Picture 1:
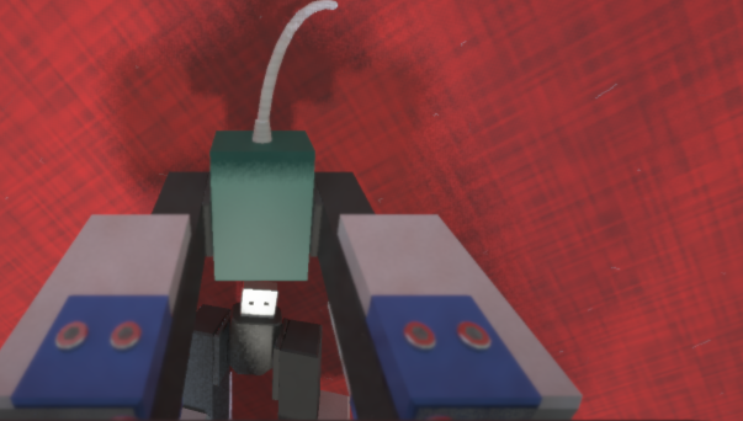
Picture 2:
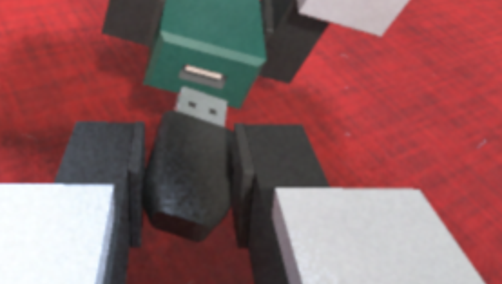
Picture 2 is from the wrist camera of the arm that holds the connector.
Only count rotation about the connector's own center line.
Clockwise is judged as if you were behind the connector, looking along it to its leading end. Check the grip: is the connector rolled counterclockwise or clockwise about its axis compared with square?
clockwise
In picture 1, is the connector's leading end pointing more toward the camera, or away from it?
toward
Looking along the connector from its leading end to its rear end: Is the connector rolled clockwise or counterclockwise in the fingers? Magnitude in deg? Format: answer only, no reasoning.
17° counterclockwise
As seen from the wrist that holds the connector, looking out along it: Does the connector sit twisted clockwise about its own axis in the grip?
yes
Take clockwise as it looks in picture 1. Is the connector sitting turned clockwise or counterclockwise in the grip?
counterclockwise
